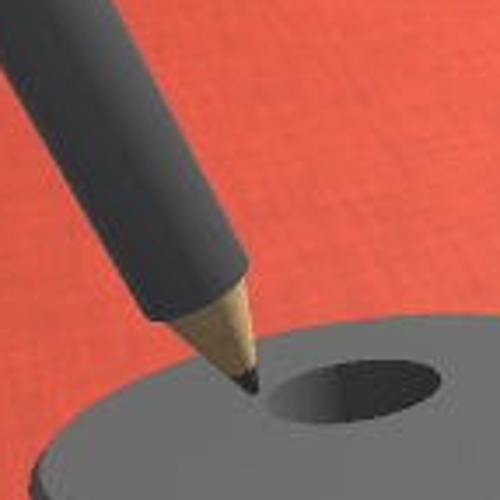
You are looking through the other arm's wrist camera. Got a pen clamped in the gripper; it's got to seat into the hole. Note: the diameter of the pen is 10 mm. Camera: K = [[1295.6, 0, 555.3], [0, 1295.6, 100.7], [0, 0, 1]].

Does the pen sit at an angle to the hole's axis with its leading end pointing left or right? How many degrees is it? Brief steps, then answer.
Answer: Leading end at (254, 392)
30 mm back along its center line: (99, 110)
If it were straight, that would be at (215, 65)
The difference has a component of 114.5 px left
At about 12.3 px/mm, that's 114.5 / 12.3 = 9.3 mm
Its tail end leans asin(9.3 / 30) = 18° that way, so its leading end points right
=> Right, 18°

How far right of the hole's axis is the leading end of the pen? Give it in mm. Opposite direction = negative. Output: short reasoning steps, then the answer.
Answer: Leading end at (254, 392), hole at (354, 389)
Gap along the axis ≈ 0.3 mm
Pushed straight in, it lands at (255, 395)
Its miss has a component of 99.1 px left
Scale that way ≈ 11.3 px/mm
Offset = 99.1 / 11.3 = 8.8 mm
=> -8.8

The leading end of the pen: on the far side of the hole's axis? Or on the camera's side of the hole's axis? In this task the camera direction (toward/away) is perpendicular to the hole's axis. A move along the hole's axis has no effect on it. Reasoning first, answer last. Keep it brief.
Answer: Leading end at (254, 392), hole at (354, 389)
Gap along the axis ≈ 0.3 mm
Pushed straight in, it lands at (255, 395)
Its miss has a component of 9.6 px away from the camera
Scale that way ≈ 3.73 px/mm
Offset = 9.6 / 3.73 = 2.6 mm
=> Far side

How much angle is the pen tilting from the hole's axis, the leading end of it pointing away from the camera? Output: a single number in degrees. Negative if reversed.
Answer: 12
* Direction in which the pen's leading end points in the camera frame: [0.33, 0.86, 0.39]
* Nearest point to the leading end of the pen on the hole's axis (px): (353, 386)
